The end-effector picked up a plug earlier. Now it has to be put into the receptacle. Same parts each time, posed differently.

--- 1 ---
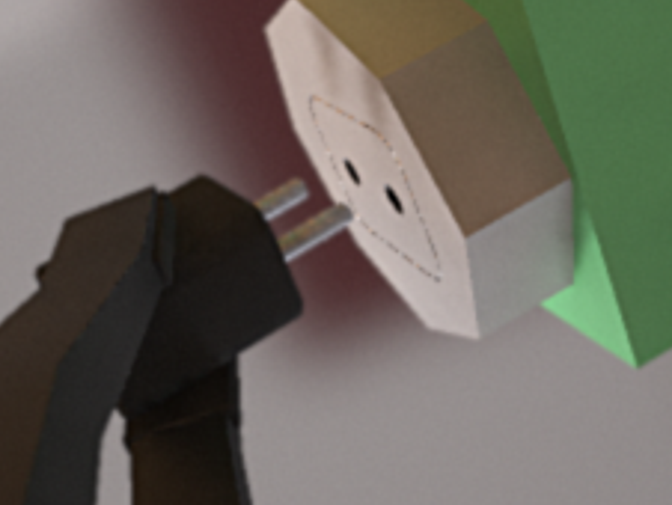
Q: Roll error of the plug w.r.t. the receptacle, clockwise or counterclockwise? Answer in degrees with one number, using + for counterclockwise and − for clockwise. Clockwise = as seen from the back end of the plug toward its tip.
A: 0
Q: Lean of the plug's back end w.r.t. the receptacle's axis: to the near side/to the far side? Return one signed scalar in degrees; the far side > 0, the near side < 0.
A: -6
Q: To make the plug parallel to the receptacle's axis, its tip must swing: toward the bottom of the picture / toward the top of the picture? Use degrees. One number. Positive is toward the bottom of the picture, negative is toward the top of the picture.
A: 1
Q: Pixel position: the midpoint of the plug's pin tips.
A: (324,198)

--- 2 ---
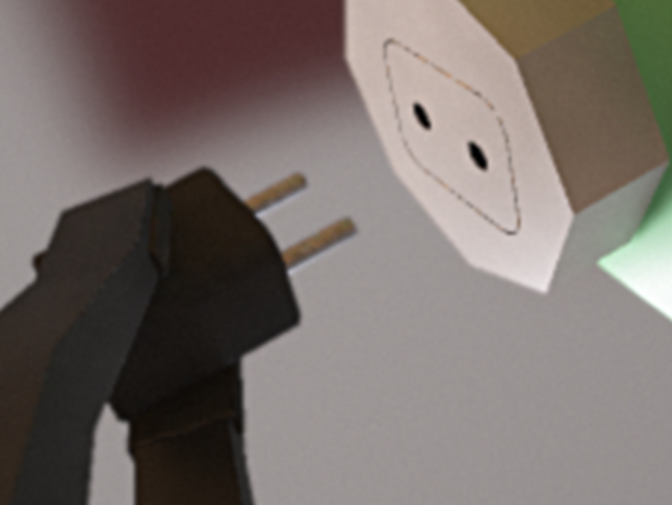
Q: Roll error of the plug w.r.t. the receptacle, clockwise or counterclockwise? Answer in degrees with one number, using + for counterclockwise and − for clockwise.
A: 0
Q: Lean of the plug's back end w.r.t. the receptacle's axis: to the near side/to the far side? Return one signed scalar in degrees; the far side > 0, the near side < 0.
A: 0
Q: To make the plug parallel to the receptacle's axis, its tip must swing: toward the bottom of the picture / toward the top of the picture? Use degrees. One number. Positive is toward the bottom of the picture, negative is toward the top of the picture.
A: 0
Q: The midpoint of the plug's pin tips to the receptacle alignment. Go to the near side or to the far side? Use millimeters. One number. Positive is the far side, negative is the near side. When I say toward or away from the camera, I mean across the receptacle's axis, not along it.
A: 0
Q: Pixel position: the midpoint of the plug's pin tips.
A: (327,202)

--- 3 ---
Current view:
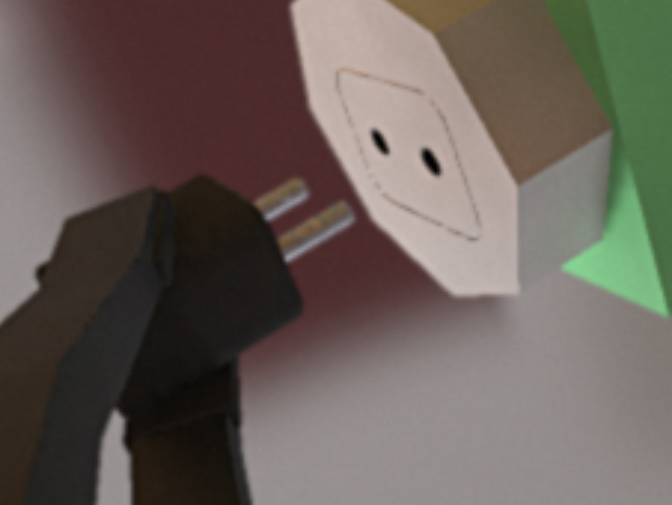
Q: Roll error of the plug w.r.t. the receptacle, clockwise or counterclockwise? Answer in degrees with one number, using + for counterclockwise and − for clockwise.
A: 0
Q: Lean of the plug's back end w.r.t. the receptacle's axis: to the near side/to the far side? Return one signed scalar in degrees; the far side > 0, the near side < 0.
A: 0
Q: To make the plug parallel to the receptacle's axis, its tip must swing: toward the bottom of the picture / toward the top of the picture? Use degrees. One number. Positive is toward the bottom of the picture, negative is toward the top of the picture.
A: 0
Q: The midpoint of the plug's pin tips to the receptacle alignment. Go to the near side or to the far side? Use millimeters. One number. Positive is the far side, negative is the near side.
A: 0
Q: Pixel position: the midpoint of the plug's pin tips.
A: (324,198)
